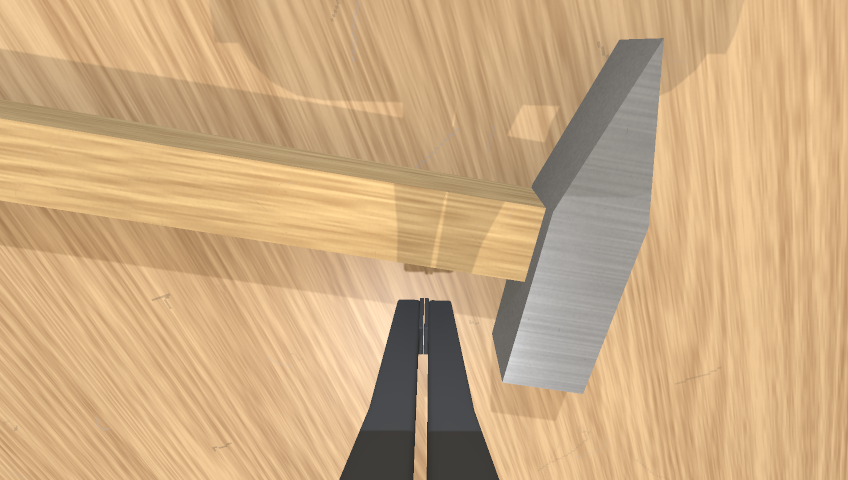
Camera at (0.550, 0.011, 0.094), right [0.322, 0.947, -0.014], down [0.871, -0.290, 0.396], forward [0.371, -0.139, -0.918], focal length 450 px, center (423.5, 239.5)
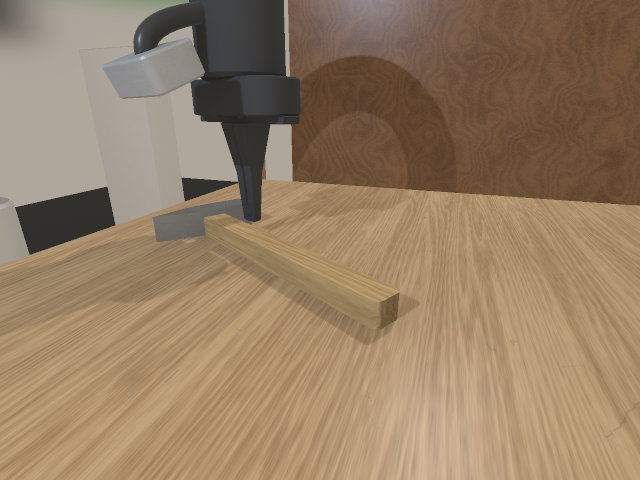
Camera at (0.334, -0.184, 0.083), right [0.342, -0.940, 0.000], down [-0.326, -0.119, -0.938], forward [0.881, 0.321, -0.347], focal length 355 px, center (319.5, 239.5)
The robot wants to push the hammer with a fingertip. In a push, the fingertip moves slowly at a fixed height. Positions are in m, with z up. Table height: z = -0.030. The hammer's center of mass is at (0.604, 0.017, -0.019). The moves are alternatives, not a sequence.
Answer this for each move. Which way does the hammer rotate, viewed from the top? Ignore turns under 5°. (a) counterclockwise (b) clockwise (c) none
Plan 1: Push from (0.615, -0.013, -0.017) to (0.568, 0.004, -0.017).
b
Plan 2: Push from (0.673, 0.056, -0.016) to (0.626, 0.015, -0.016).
b
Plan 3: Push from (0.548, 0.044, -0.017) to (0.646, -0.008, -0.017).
a
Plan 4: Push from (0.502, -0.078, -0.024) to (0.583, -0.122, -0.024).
a
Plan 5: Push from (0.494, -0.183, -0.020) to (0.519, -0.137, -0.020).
c
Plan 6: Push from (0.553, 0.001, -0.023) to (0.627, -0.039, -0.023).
a
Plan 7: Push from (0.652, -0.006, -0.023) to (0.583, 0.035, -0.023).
a
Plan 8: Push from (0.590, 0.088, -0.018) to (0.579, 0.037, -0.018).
a
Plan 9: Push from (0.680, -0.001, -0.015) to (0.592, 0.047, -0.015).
a
